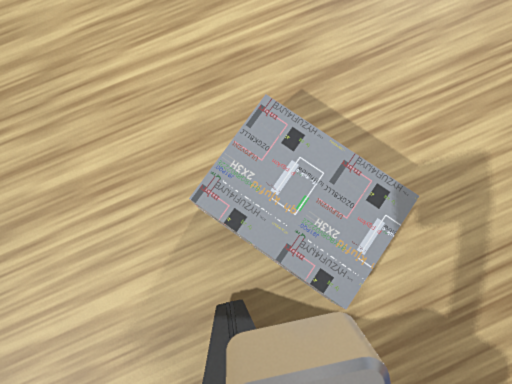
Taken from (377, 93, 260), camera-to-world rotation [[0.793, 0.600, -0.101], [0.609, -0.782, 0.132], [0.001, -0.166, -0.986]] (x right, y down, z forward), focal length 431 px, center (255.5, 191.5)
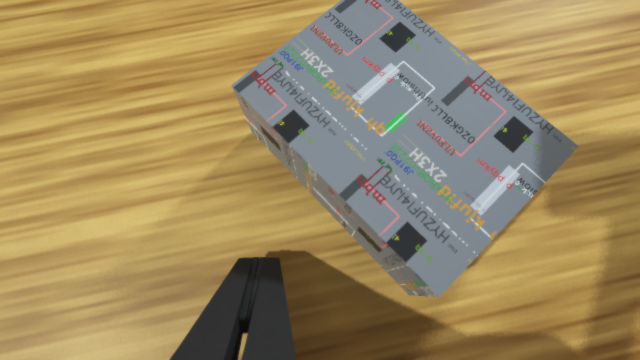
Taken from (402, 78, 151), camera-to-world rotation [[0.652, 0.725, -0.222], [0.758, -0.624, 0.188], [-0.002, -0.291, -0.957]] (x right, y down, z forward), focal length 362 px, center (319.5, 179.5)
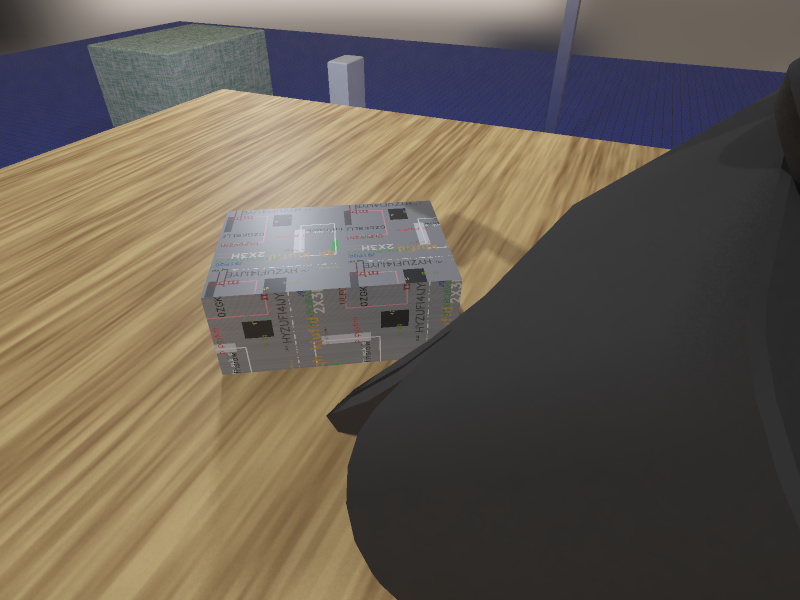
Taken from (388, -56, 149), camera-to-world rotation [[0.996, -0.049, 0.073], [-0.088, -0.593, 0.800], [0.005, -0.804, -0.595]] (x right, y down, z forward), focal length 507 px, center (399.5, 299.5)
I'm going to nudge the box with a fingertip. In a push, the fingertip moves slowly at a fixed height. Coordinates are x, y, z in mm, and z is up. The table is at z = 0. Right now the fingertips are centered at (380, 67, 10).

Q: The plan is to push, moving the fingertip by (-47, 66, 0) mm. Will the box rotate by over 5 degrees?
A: Yes.

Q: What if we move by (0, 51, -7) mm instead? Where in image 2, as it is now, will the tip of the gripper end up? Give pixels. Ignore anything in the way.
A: (357, 184)

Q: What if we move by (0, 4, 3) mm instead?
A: (268, 254)

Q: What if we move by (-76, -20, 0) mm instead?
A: (110, 154)

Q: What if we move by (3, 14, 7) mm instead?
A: (293, 244)
